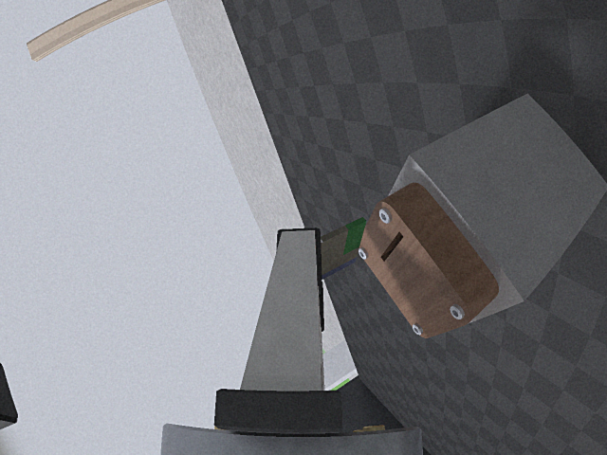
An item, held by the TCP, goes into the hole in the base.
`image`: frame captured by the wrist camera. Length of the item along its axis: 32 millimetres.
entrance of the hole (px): (391, 247)
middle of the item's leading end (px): (359, 241)
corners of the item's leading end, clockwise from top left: (363, 216), (367, 220), (355, 261), (352, 258)
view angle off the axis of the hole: 63.4°
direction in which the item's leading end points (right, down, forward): [0.85, -0.38, 0.36]
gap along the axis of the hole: 8.5 mm
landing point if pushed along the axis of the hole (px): (377, 229)

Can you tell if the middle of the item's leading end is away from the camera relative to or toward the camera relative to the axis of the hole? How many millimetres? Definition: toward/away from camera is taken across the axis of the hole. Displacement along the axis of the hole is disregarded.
away, 1.7 mm

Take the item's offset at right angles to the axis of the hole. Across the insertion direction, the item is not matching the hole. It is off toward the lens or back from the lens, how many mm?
Back from the lens, 1.7 mm.

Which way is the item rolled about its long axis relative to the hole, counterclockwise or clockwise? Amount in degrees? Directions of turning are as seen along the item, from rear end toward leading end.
counterclockwise, 12.9°

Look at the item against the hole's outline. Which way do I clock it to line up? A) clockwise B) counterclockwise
A

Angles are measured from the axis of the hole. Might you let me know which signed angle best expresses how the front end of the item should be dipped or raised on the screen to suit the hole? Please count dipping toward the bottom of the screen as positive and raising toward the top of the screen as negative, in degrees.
-3.8°

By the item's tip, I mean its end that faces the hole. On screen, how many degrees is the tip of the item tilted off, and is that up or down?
3.8°, down

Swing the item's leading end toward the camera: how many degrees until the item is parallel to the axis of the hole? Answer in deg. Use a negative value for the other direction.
6.1

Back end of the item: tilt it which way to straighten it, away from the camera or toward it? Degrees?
Away from the camera, 6.1°

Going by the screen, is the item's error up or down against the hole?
The error is up on the screen.

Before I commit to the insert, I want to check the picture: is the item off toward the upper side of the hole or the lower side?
It's off toward the upper side in the picture.
